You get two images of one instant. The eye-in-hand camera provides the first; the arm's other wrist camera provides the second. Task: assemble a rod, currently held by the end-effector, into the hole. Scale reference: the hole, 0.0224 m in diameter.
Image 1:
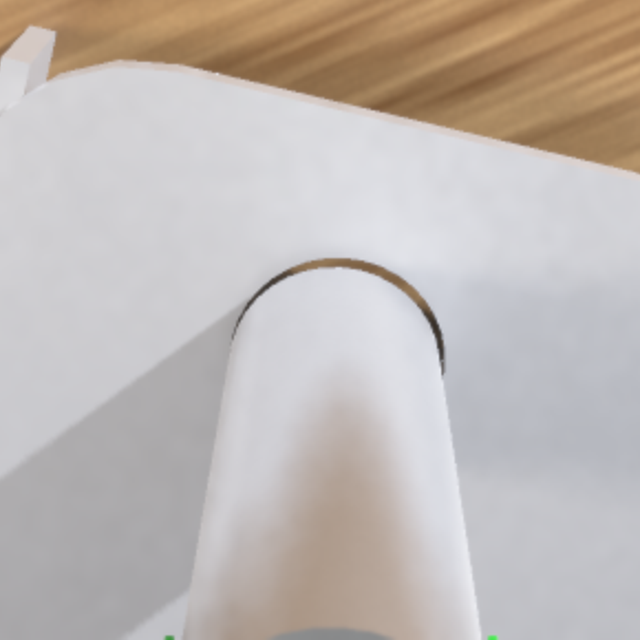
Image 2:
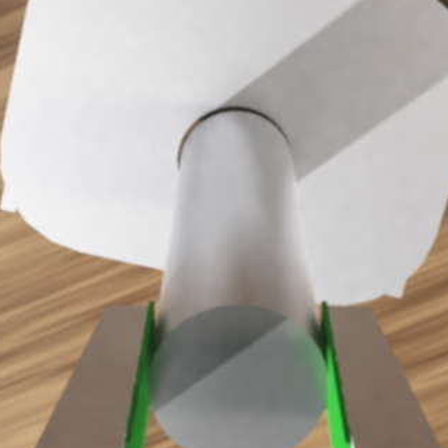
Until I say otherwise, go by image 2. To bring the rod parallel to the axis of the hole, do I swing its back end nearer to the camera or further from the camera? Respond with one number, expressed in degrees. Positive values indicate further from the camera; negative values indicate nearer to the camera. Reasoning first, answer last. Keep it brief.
Tip at [236, 164]
50 mm back along its center line: [237, 309]
If it were straight, that would be at [235, 309]
The difference has a component of 0.6 px nearer to the camera
At about 6.58 px/mm, that's 0.6 / 6.58 = 0.1 mm
Its back end leans asin(0.1 / 50) = 0° that way
=> 0
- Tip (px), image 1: [334, 367]
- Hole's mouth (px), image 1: [337, 360]
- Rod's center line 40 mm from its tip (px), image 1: [332, 567]
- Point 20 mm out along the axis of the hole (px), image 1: [338, 445]
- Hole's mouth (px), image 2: [234, 160]
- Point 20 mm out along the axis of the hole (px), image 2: [234, 206]
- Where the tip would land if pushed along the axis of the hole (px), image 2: [236, 160]
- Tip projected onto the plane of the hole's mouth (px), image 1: [334, 360]
